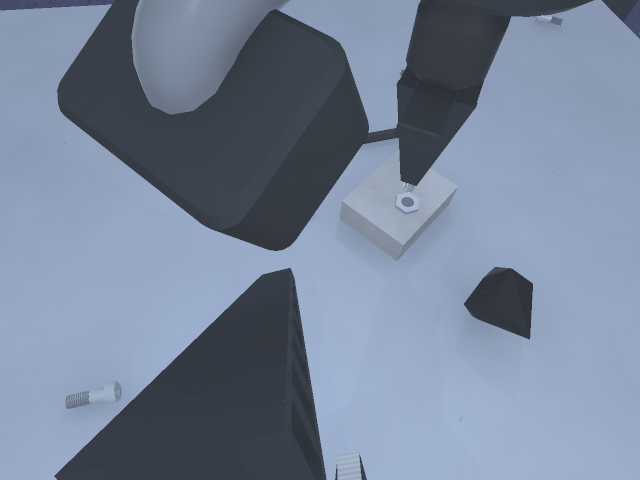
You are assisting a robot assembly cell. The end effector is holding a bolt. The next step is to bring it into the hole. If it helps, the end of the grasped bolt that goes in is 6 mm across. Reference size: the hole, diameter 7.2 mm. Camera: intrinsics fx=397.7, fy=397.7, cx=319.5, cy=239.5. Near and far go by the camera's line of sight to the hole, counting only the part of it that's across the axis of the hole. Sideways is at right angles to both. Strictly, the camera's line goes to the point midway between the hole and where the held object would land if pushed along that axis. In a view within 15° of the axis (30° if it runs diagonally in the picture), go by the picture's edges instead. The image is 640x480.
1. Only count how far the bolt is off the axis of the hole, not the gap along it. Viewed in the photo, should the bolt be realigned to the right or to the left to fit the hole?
Right

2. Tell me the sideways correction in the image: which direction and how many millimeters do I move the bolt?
Right, 2.0 mm
